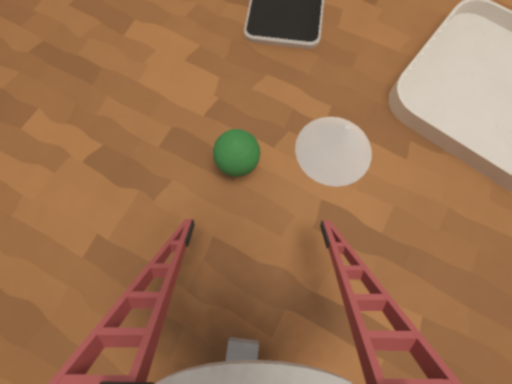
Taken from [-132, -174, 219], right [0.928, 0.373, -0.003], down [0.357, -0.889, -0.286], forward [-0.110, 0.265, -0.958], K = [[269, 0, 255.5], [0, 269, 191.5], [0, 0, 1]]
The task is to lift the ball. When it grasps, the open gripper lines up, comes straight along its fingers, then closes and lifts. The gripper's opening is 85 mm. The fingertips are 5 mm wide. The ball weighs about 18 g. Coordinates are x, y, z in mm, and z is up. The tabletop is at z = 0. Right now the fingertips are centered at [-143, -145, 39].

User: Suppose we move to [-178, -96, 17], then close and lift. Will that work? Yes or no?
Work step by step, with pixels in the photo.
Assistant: Open fingertips: [188, 156] and [292, 157]
Their height above the table: 17 mm
Way in: clear.
The fingers overlap it by 18 mm from their tips.
Width at the pads: 37 mm
Once gripped, the pads press on it about 10° from head-on.
Weight: about 18 g
Center of mass: [236, 153]
The pads can hold that.
Answer: Yes

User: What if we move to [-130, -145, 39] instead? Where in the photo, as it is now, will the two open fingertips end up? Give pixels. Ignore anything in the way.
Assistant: [213, 229] and [340, 231]

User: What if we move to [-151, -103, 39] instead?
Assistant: [210, 165] and [328, 166]

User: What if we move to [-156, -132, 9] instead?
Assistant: [195, 208] and [301, 209]
